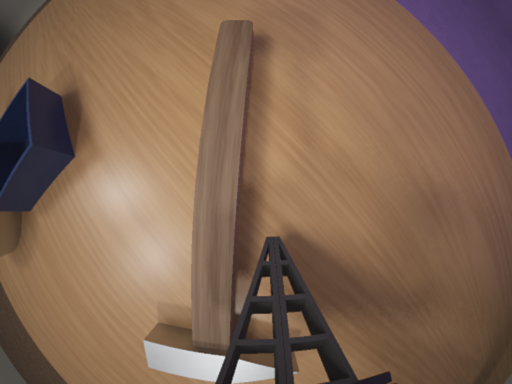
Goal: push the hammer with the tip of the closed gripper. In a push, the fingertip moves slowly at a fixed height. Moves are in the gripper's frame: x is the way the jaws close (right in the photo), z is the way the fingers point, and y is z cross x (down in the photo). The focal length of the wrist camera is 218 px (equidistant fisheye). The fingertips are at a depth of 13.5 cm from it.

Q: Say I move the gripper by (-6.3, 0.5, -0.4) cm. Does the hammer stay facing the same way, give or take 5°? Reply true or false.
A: false

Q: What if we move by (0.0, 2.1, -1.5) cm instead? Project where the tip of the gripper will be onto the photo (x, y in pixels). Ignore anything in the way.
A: (272, 277)
